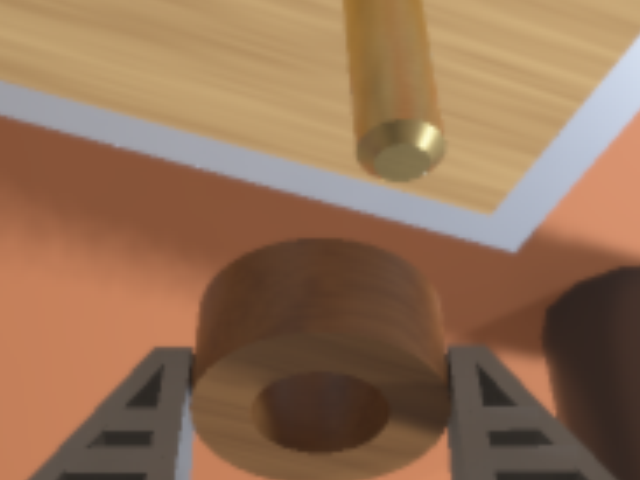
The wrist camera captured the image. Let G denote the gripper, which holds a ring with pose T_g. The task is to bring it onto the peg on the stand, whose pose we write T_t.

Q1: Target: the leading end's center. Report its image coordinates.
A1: [319, 318]

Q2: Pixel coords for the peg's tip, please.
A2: [402, 163]

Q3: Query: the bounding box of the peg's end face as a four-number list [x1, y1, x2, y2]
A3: [374, 143, 430, 182]

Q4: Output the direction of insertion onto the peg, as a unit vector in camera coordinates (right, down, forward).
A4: [-0.04, -0.69, 0.72]

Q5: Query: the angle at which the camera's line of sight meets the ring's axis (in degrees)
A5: 51

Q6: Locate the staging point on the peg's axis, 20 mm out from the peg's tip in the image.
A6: [419, 304]

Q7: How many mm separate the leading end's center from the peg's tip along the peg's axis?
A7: 18.4 mm

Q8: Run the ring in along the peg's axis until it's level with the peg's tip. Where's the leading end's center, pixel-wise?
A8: [313, 189]

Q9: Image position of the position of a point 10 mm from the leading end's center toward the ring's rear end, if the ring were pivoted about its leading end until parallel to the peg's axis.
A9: [323, 399]

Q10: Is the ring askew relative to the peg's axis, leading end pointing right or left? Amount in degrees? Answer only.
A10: 2° right

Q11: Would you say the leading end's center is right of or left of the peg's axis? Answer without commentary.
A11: left

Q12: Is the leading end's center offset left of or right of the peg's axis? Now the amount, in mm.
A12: 10.7 mm left

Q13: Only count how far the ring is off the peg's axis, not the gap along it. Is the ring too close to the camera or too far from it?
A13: Too far

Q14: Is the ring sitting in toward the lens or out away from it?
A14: out
